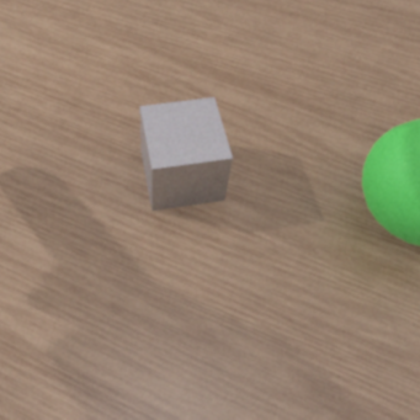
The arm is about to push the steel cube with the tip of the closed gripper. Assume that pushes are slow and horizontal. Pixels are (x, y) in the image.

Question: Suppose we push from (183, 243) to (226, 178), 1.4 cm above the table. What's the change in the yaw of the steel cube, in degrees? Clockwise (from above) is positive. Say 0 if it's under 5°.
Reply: -30

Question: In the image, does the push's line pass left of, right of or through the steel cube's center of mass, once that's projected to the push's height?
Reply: Right of it

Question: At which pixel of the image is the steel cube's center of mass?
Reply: (183, 154)
